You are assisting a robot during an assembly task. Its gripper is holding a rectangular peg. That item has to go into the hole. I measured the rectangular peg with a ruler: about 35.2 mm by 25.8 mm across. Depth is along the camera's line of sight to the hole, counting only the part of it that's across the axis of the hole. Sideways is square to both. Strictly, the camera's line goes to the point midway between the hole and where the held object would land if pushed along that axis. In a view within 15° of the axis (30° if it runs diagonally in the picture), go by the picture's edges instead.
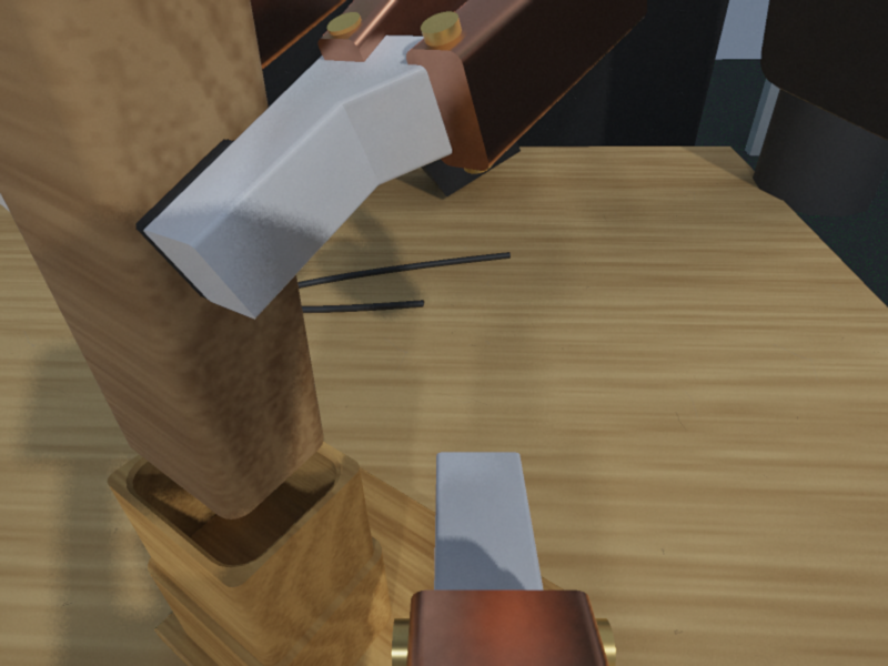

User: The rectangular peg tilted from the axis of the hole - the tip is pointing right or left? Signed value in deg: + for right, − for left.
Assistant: -1
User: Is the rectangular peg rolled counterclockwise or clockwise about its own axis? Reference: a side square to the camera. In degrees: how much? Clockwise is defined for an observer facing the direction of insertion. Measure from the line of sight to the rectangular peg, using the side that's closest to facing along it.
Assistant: 27° counterclockwise
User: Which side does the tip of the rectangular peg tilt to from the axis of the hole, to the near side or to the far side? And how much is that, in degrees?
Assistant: 4° to the far side
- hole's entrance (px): (234,472)
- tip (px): (226,437)
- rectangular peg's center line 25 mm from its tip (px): (196,347)
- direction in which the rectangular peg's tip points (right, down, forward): [-0.02, 0.77, 0.64]
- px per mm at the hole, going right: 5.0
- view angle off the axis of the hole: 44°
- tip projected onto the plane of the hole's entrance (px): (238,469)
